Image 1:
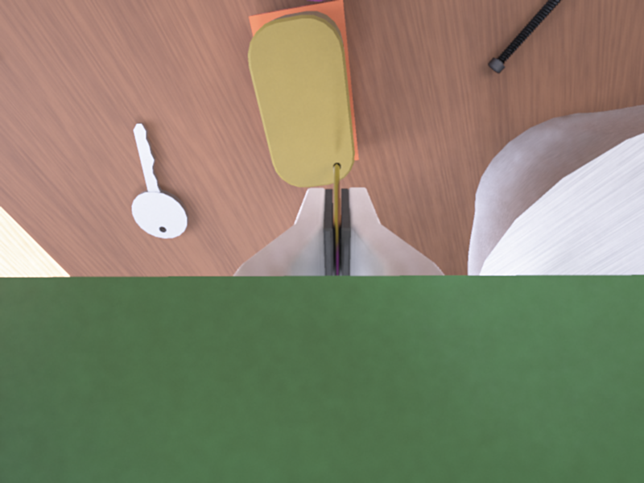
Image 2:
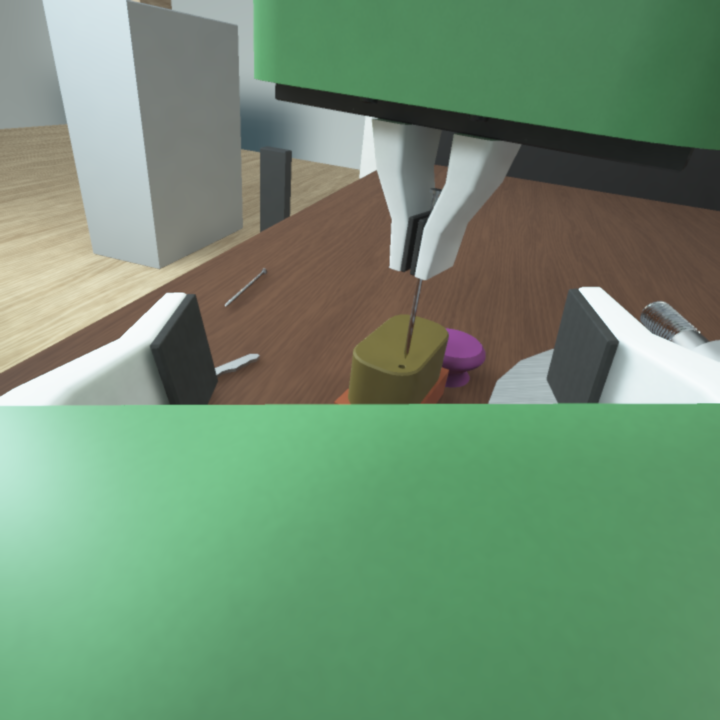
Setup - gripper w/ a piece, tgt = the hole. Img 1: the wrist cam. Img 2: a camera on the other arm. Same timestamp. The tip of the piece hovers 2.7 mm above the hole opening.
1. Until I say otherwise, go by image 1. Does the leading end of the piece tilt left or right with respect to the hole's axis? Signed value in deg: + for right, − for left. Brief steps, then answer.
Leading end at (336, 164)
50 mm back along its center line: (337, 248)
If it were straight, that would be at (337, 248)
The difference has a component of 0.0 px left
At about 4.21 px/mm, that's 0.0 / 4.21 = 0.0 mm
Its rear end leans asin(0.0 / 50) = 0° that way
Final answer: 0
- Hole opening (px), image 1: (337, 166)
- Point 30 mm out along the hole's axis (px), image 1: (337, 208)
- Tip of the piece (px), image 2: (405, 358)
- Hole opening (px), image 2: (402, 366)
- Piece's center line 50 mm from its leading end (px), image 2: (428, 235)
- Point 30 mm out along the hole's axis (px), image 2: (414, 297)
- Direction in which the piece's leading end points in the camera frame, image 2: [-0.11, 0.84, 0.53]
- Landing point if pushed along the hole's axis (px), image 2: (404, 364)
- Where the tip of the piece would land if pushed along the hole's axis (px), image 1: (336, 161)
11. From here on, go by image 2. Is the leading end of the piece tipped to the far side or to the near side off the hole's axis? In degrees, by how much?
0°
